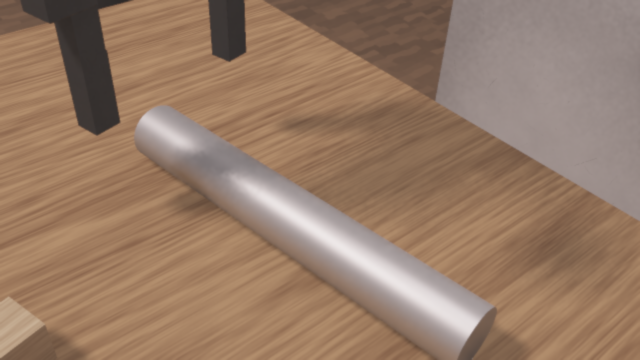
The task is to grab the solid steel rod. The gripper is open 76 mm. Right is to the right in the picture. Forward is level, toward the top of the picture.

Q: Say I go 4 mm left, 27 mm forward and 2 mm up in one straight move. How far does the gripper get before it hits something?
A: All the way
